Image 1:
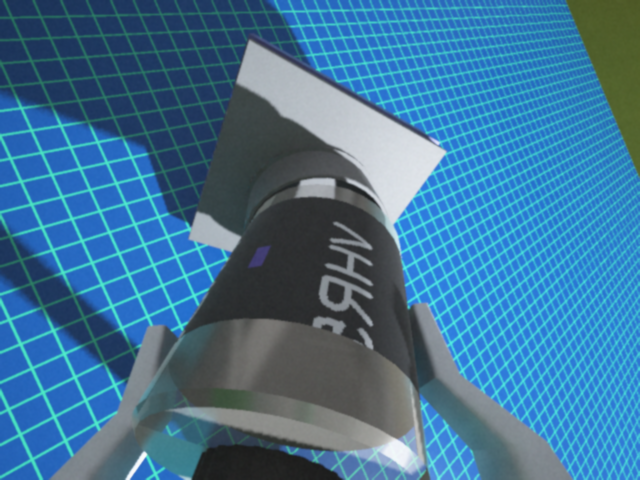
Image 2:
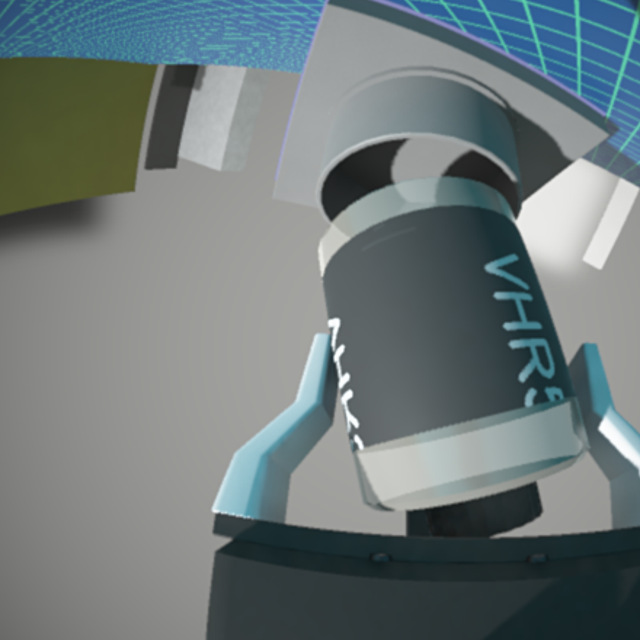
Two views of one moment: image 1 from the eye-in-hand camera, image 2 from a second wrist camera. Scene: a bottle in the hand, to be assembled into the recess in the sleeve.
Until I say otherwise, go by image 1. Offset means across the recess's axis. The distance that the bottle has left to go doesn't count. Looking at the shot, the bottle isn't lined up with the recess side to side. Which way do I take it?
Left
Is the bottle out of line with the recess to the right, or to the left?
right
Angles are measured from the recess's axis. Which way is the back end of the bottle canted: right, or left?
It's canted left.
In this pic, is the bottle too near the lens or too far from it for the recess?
Too near
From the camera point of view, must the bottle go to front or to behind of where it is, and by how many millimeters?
To behind, 3 mm
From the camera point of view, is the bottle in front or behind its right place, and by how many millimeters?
In front, 3 mm
